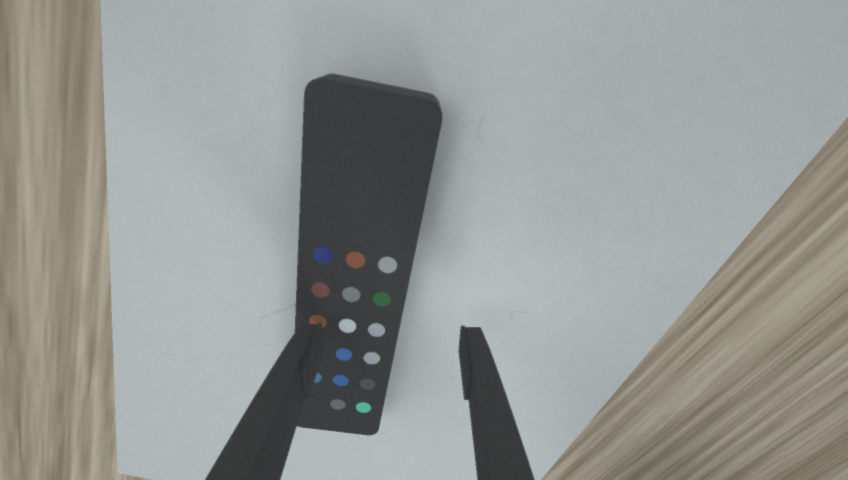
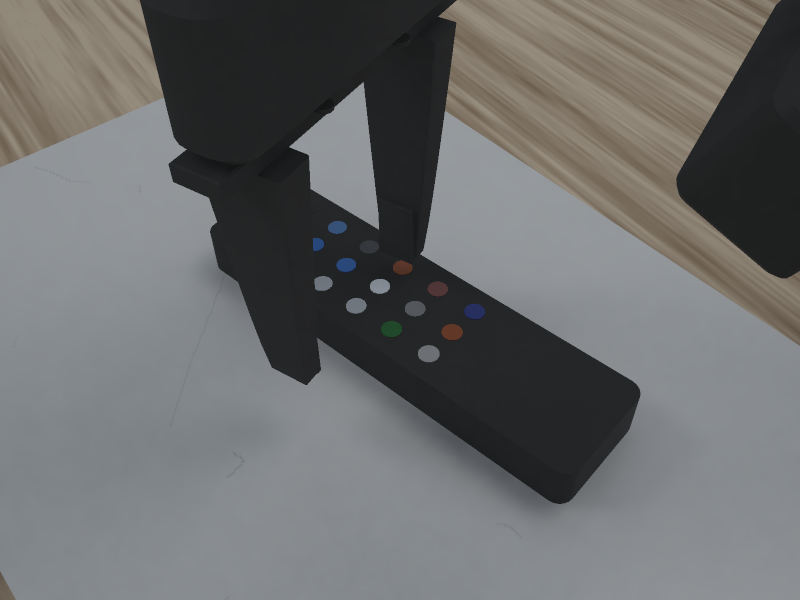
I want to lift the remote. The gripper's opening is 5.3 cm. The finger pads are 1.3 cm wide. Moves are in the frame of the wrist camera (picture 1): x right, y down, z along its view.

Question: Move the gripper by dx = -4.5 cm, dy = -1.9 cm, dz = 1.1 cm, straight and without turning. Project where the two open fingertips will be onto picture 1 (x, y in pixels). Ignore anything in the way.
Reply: (224, 284) and (351, 286)

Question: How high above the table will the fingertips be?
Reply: 0.6 cm

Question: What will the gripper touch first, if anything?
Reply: The remote

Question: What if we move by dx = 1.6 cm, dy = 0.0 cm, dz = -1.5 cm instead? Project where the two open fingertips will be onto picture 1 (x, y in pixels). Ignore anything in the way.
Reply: (358, 346) and (509, 349)

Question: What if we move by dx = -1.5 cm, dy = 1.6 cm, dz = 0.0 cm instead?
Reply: (285, 375) and (421, 378)

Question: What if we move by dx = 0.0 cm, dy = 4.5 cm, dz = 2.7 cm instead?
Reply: (338, 419) and (453, 421)

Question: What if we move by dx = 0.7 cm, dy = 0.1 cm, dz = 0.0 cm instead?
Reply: (342, 338) and (477, 341)
